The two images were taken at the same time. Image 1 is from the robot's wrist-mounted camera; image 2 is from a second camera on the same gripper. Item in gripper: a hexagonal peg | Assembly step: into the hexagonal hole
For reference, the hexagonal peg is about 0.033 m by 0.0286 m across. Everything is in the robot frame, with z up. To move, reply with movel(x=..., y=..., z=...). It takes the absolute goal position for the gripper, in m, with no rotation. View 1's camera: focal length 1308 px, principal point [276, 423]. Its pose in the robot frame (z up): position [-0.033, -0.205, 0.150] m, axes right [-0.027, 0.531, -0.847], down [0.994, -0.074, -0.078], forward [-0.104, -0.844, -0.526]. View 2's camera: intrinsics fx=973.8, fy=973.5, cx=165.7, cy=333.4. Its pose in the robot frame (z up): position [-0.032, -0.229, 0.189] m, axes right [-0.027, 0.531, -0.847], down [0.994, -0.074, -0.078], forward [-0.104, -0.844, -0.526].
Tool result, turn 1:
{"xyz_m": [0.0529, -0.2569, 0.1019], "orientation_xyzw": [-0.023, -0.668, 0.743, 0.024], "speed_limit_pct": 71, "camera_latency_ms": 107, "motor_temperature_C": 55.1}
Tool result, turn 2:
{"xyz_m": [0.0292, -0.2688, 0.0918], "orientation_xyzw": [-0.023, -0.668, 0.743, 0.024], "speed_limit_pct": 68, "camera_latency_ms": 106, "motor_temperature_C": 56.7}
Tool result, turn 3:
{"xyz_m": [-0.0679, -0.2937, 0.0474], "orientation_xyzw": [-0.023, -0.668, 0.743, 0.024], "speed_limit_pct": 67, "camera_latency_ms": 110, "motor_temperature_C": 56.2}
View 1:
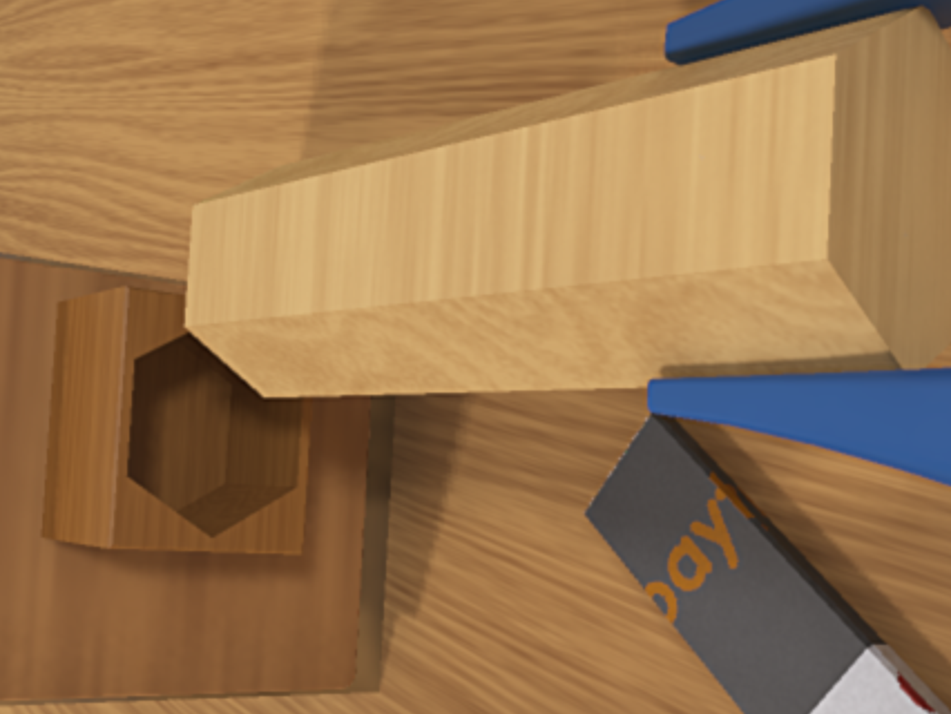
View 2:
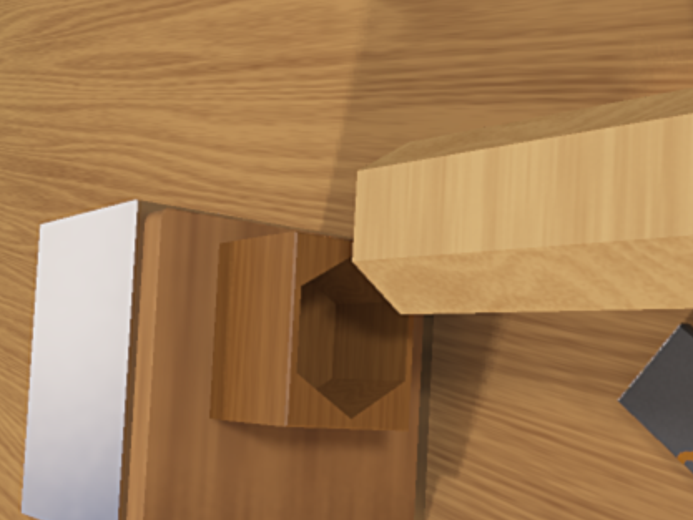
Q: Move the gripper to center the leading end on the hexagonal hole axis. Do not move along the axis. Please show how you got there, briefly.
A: Now at [-0.0679, -0.2937, 0.0474]
Move by [0.0203, -0.0012, 0.0008]
x: -0.0679 + 0.0203 = -0.0476
y: -0.2937 - 0.0012 = -0.2949
z: 0.0474 + 0.0008 = 0.0482
So: movel(x=-0.0476, y=-0.2949, z=0.0482)
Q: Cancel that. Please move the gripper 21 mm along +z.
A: movel(x=-0.0679, y=-0.2937, z=0.0684)
